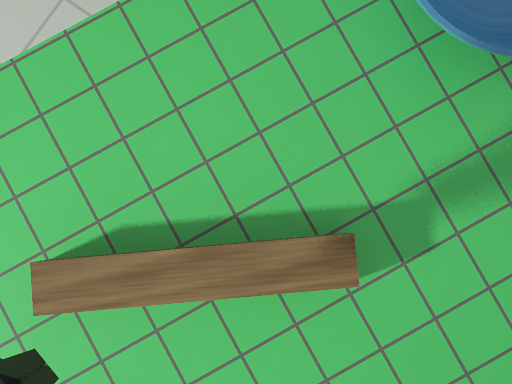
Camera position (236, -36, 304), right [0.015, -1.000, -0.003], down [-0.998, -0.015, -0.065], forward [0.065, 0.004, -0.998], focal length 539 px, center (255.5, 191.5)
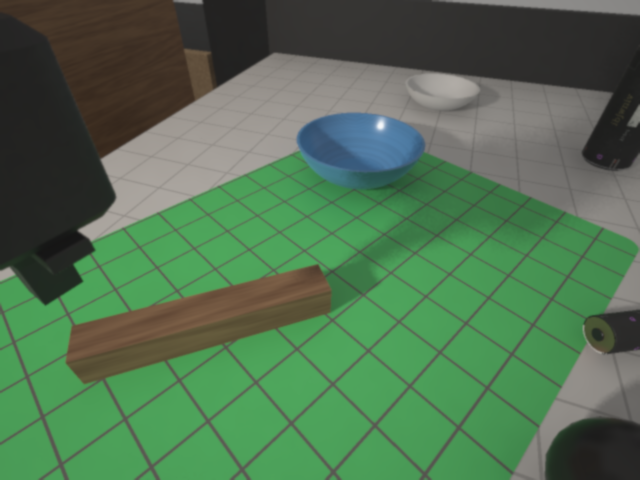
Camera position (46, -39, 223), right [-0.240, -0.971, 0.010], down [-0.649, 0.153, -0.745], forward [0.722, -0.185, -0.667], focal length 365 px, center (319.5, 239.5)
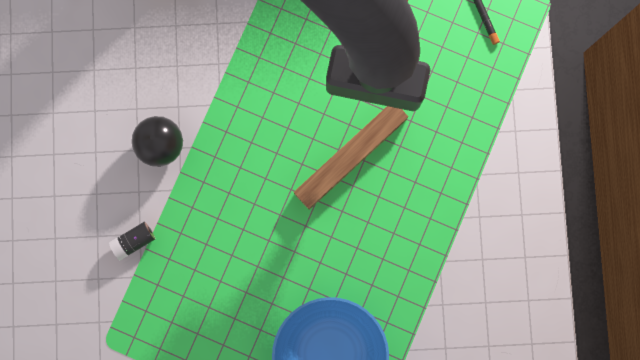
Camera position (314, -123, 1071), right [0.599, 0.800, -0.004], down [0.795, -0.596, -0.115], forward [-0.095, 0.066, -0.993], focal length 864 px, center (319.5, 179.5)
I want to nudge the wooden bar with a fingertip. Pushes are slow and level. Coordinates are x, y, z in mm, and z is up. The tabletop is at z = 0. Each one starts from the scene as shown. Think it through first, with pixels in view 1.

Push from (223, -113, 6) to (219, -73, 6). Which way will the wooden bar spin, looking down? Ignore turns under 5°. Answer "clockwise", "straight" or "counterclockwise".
Center of mass: (197, 272)
Path: (398, 253) to (324, 259)
The line of the push goes through the center of mass.
That leaves almost no lever to turn it.
Answer: straight

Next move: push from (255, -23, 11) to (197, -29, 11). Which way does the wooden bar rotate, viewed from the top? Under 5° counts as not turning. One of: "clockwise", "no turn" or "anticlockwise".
Center of mass: (197, 272)
Path: (233, 191) to (244, 300)
Looking along the push, its line passes 23 mm left of the center of mass.
Pushing on the left turns it clockwise.
Answer: clockwise

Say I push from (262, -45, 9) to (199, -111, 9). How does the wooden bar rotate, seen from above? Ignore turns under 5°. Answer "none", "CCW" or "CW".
Center of mass: (197, 272)
Path: (274, 179) to (394, 297)
Looking along the push, its line passes 65 mm left of the center of mass.
Pushing on the left turns it clockwise.
Answer: CW

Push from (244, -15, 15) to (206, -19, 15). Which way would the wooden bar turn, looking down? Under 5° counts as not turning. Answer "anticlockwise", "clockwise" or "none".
Center of mass: (197, 272)
Path: (217, 212) to (223, 283)
Looking along the push, its line passes 14 mm left of the center of mass.
Pushing on the left turns it clockwise.
Answer: clockwise

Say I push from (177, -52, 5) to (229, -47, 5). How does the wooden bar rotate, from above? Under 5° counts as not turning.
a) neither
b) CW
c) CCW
Center of mass: (197, 272)
Path: (285, 335) to (277, 240)
Looking along the push, its line passes 44 mm right of the center of mass.
Pushing on the right turns it counterclockwise.
Answer: c

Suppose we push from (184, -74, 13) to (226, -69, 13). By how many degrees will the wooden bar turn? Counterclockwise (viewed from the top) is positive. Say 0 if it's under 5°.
Center of mass: (197, 272)
Path: (327, 326) to (319, 246)
Looking along the push, its line passes 66 mm right of the center of mass.
Pushing on the right turns it counterclockwise.
Answer: 18
